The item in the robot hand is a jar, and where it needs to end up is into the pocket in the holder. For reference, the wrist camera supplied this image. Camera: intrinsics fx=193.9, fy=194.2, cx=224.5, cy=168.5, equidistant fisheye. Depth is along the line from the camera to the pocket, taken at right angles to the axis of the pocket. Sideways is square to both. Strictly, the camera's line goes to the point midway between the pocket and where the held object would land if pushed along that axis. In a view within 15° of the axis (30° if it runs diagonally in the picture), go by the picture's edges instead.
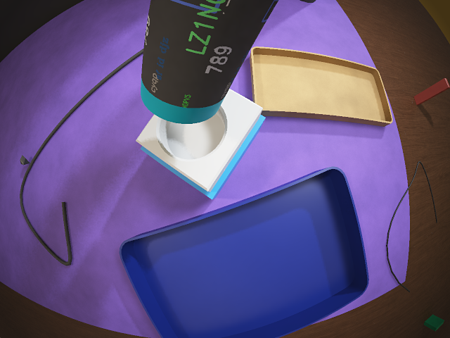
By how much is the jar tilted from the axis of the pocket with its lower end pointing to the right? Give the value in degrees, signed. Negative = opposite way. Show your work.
Lower end at (181, 94)
50 mm back along its center line: (204, 19)
If it were straight, that would be at (155, 37)
The difference has a component of 54.7 px to the right
At about 2.36 px/mm, that's 54.7 / 2.36 = 23.2 mm
Its back end leans asin(23.2 / 50) = 28° that way, so its lower end points to the left
=> -28
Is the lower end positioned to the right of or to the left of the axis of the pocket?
right
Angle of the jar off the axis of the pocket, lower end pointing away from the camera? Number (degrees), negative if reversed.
-7
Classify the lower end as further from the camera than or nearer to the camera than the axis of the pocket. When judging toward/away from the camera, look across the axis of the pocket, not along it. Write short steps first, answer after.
Lower end at (181, 94), pocket at (190, 125)
Gap along the axis ≈ 36.1 mm
Pushed straight in, it lands at (191, 116)
Its miss has a component of 7.6 px further from the camera
Scale that way ≈ 1.16 px/mm
Offset = 7.6 / 1.16 = 6.6 mm
=> further
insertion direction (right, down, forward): [0.01, 0.13, 0.99]
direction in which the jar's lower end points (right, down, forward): [-0.35, 0.42, 0.84]
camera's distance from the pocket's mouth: 15.2 cm
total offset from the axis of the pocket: 7.6 mm
